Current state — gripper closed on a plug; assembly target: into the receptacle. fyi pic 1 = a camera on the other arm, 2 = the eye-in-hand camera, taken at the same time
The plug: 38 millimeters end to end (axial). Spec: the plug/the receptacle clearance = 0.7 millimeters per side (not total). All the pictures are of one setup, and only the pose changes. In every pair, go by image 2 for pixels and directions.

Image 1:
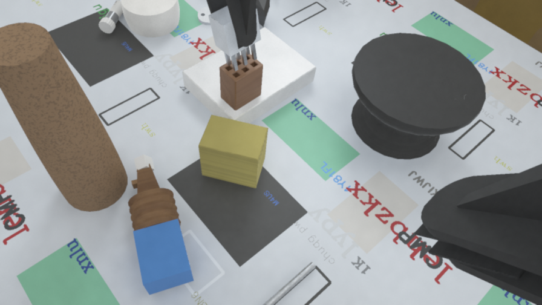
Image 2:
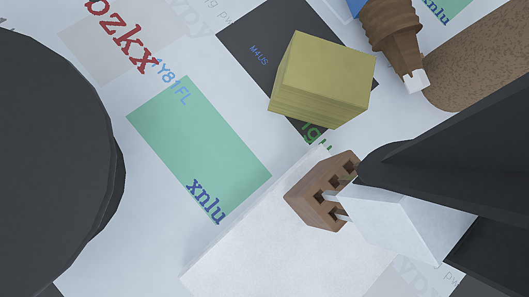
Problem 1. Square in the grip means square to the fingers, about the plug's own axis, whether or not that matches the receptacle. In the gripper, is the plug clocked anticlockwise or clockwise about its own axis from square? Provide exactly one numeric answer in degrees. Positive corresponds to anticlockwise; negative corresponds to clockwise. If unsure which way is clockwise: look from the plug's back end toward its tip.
-5
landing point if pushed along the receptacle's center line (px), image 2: (342, 190)
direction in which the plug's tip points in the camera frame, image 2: [-0.33, 0.09, 0.94]

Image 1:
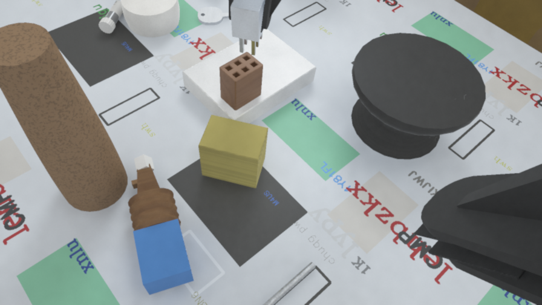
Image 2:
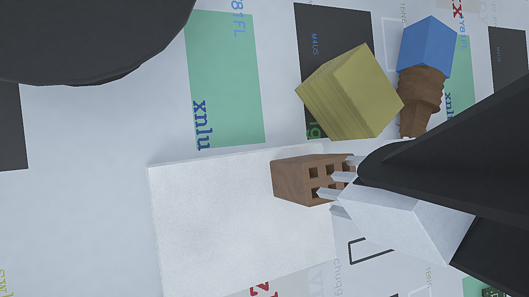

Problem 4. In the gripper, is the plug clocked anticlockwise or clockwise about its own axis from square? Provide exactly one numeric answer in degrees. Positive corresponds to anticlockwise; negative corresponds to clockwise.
0
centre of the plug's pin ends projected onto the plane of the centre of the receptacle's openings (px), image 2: (315, 181)
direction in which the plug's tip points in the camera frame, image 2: [-0.45, 0.03, 0.89]

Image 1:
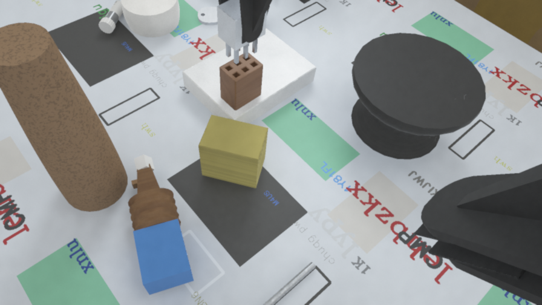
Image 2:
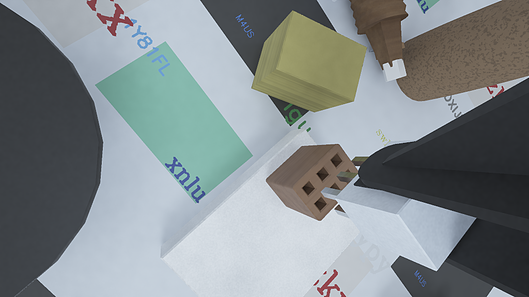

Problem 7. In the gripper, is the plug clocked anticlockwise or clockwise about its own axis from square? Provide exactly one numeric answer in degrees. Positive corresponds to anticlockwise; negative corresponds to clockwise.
0
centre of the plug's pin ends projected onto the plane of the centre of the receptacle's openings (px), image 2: (329, 181)
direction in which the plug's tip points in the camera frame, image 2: [-0.33, 0.02, 0.94]
